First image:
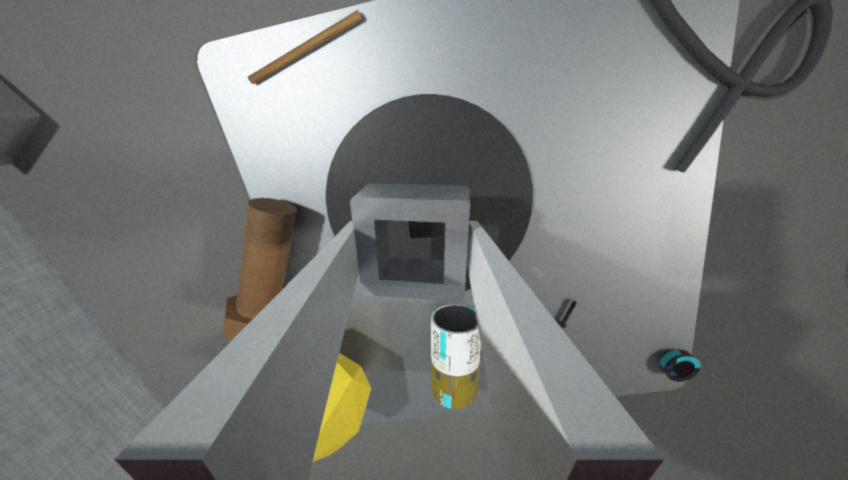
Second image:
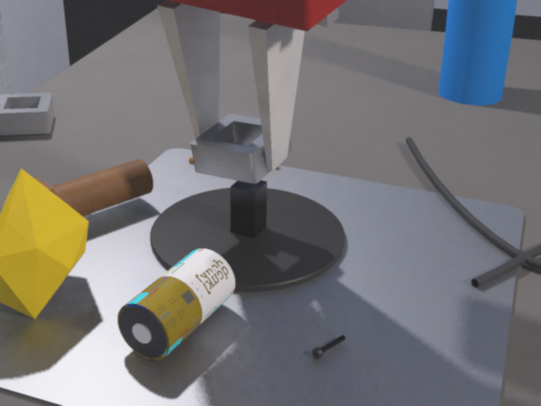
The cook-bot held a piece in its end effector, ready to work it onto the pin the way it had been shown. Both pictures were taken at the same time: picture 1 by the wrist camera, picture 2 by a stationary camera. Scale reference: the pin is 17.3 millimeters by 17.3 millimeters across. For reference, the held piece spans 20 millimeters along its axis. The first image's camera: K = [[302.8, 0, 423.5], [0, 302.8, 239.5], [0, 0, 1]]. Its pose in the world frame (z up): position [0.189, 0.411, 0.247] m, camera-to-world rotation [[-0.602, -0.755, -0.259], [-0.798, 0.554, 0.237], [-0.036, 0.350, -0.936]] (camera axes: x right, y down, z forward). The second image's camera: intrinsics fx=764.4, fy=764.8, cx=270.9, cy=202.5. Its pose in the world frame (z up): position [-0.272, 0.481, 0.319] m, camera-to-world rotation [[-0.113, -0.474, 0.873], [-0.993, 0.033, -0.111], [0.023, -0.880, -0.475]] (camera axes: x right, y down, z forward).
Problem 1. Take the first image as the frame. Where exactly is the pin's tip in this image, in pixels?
(425, 221)
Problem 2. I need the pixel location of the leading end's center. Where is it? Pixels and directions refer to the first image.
(417, 232)
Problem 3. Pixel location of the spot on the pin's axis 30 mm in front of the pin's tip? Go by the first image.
(423, 242)
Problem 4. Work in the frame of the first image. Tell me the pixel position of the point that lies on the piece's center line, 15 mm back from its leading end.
(412, 247)
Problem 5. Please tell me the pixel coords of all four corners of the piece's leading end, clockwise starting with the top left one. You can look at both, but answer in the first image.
(365, 183), (469, 185), (464, 277), (373, 271)
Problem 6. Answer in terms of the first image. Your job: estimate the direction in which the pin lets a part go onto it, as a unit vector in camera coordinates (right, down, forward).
[0.04, -0.35, 0.94]
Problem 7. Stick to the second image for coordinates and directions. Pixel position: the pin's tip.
(248, 183)
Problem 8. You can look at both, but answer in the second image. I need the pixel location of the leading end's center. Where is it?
(244, 161)
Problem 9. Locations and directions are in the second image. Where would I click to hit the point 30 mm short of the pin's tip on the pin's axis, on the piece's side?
(249, 140)
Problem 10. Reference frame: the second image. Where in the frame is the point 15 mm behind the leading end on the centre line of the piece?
(241, 139)
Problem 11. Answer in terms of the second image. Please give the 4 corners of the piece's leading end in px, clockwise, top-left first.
(193, 172), (233, 141), (293, 151), (256, 184)
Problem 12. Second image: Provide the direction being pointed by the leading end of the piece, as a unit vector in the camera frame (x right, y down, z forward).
[0.11, 0.86, 0.50]
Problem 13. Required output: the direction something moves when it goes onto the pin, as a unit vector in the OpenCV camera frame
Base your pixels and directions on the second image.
[-0.02, 0.88, 0.47]
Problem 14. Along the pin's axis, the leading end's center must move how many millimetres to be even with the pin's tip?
15.0 mm
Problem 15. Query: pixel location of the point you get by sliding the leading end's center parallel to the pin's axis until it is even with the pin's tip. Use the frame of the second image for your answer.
(244, 183)
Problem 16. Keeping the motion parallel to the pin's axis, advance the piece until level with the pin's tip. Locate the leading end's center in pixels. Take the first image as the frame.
(419, 222)
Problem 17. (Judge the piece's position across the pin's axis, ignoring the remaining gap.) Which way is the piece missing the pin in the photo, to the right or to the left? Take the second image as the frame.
It's missing it to the left.
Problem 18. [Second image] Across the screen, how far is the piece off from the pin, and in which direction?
3.1 mm to the left
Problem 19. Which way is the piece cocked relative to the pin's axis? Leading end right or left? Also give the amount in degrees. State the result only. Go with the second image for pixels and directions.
right, 7°
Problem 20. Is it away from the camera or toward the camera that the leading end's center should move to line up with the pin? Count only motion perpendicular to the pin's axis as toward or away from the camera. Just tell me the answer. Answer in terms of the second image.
toward
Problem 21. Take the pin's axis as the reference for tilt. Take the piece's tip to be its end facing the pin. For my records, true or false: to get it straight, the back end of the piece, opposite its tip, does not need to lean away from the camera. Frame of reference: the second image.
False
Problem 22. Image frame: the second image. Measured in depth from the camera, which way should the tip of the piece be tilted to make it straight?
Toward the camera
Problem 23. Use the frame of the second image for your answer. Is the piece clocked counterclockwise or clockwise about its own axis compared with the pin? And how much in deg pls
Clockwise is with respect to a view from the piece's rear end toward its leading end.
clockwise, 5°
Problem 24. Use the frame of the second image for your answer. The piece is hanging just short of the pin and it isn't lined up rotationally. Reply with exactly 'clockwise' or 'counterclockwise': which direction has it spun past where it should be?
clockwise
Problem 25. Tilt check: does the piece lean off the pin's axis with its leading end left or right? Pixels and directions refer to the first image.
right
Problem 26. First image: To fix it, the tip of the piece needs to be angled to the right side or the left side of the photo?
It needs to be angled to the left side.
